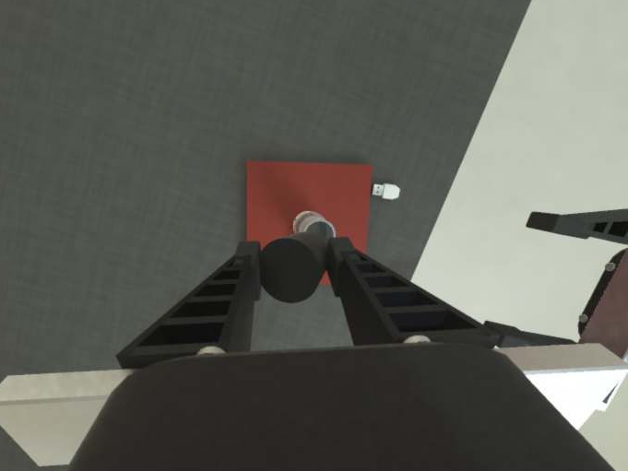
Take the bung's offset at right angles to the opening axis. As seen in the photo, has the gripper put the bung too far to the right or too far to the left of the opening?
It has put it too far to the left.

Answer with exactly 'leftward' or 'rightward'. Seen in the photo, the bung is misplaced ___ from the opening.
leftward

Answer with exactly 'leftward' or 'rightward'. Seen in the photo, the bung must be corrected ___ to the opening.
rightward

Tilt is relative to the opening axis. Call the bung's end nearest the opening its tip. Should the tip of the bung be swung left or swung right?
It should be swung left.

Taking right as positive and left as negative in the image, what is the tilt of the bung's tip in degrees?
21°

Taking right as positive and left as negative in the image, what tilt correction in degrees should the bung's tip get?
-21°

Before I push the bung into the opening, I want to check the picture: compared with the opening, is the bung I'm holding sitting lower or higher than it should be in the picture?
higher
